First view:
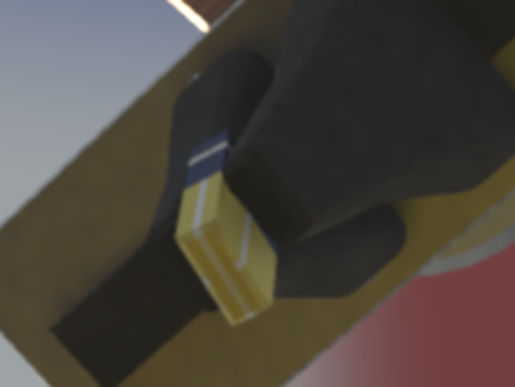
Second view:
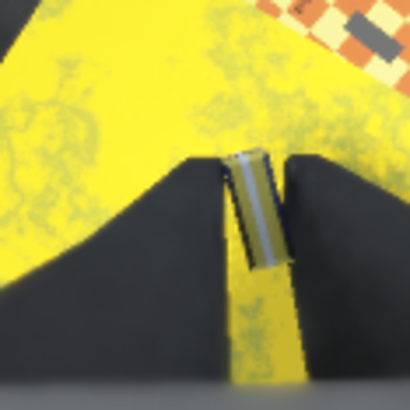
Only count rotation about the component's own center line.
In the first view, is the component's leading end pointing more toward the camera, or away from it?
Toward
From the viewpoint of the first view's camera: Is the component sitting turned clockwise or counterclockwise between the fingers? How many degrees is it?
14 degrees clockwise
